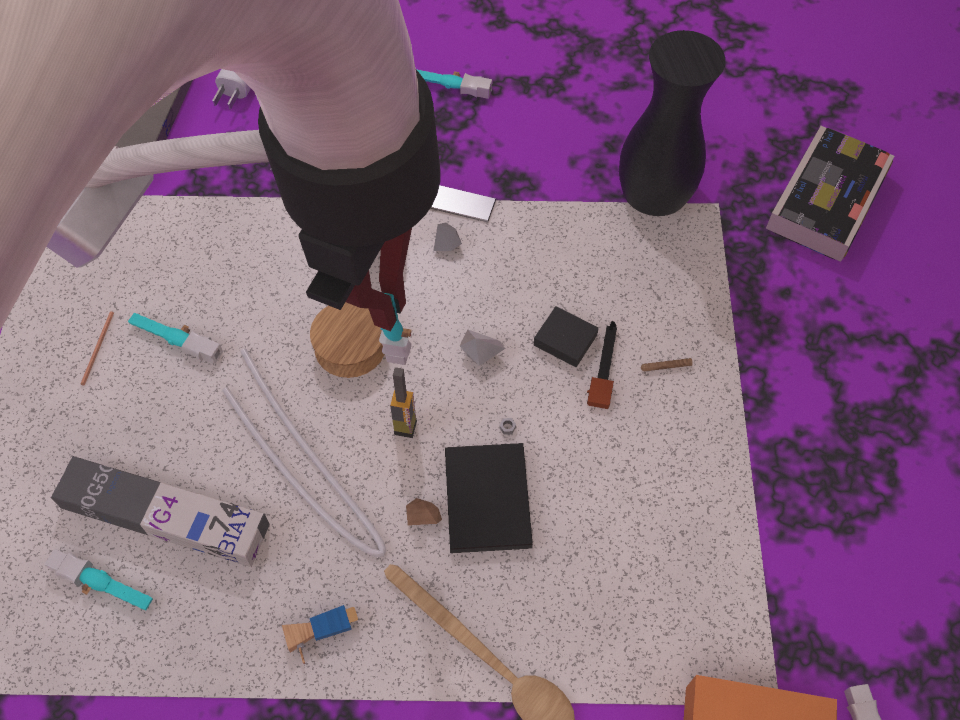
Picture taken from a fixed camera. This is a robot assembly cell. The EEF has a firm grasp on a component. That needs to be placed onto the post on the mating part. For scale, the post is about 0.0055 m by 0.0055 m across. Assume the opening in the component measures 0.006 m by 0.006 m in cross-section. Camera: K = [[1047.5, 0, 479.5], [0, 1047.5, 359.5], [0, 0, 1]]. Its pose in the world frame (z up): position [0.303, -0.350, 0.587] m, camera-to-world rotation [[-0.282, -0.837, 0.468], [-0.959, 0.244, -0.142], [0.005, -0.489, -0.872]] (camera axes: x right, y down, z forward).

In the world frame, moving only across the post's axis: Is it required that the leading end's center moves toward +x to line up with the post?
yes
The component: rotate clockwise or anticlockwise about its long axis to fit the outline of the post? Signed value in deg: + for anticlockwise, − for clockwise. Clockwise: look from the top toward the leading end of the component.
+1
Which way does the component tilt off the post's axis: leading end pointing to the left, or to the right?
right
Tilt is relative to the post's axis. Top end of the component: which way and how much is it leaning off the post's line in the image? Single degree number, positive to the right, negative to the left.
-2°
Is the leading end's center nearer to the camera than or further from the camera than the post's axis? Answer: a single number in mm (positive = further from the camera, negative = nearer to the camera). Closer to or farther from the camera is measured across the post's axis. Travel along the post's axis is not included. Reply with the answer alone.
-2
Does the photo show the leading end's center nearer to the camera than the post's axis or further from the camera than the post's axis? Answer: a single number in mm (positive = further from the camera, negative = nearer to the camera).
-2
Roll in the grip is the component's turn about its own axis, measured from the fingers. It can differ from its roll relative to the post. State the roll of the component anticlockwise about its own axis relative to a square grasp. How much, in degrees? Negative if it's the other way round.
+12
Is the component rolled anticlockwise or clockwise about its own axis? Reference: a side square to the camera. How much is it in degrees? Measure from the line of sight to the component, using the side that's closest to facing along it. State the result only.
clockwise, 25°
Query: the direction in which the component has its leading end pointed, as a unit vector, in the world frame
[0.04, -0.05, -1.00]
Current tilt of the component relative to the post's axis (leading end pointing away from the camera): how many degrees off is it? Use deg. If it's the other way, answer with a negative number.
+3
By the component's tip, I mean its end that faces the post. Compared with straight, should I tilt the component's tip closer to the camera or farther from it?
Closer to the camera.
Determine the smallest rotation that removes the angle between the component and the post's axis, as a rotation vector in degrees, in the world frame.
[3, 2, 0]
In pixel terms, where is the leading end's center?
(398, 355)
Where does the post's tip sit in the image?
(398, 371)
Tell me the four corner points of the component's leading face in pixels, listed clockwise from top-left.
(391, 344), (410, 348), (405, 365), (386, 362)
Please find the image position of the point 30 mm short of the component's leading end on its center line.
(393, 330)
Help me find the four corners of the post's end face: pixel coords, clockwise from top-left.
(394, 367), (403, 368), (401, 376), (392, 375)
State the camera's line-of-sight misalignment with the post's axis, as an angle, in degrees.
29°
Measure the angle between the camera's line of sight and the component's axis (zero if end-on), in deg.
27°
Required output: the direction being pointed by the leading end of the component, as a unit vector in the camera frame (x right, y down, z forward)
[0.03, 0.44, 0.90]
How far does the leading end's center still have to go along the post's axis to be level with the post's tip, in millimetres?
23 mm
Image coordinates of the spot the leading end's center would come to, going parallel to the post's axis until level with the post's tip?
(400, 374)
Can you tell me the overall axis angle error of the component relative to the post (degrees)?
4°
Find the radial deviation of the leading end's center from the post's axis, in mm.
2 mm
